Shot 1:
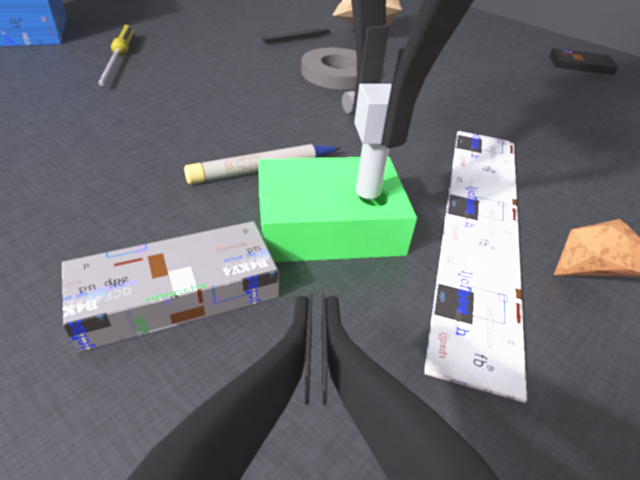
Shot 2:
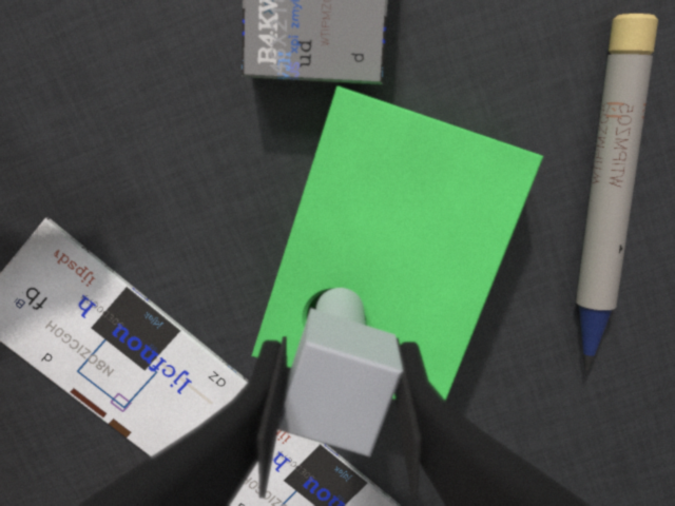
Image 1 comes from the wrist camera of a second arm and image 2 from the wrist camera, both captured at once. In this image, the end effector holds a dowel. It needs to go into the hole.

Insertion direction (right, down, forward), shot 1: [-0.07, 0.74, 0.67]

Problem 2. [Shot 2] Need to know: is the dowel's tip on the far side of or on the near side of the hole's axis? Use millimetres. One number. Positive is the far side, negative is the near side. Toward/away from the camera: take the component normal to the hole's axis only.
-2.9

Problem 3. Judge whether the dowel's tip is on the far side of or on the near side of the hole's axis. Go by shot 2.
Near side
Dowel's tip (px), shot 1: (368, 191)

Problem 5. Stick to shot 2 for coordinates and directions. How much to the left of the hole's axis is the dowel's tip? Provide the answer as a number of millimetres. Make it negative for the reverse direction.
-1.5

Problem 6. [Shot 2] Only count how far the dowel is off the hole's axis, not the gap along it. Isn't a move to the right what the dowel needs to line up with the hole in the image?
No
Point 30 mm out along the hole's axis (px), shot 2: (331, 368)
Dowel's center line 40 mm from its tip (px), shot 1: (382, 110)
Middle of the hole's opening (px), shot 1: (374, 196)
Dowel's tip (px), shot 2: (340, 310)
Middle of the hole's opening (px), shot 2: (333, 318)
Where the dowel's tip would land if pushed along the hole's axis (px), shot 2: (340, 307)
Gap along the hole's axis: 2.7 mm
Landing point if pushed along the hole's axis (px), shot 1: (367, 195)
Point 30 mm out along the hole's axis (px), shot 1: (385, 139)
